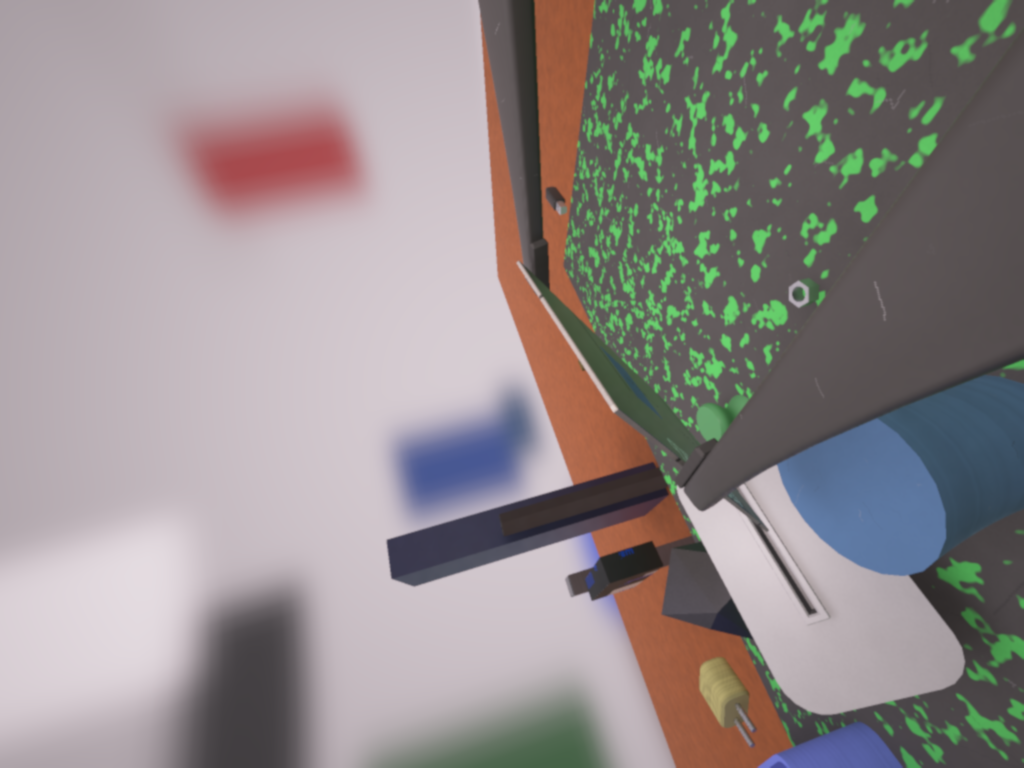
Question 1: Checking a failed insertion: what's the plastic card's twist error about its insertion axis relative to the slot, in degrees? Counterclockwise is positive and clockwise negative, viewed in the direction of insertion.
8°
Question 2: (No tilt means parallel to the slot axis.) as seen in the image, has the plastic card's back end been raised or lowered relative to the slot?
it's been raised.
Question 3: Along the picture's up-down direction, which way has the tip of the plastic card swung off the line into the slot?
Downward
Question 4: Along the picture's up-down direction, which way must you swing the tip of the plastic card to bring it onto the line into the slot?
Upward
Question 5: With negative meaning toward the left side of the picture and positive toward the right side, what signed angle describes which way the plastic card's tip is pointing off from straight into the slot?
+7°
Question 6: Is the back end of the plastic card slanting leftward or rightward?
It slants leftward.
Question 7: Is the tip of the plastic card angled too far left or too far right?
Too far right
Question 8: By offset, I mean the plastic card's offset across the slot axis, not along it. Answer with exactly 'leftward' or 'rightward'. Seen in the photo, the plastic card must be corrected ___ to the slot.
rightward
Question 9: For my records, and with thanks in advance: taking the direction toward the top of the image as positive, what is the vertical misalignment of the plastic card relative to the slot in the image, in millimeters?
+21 mm
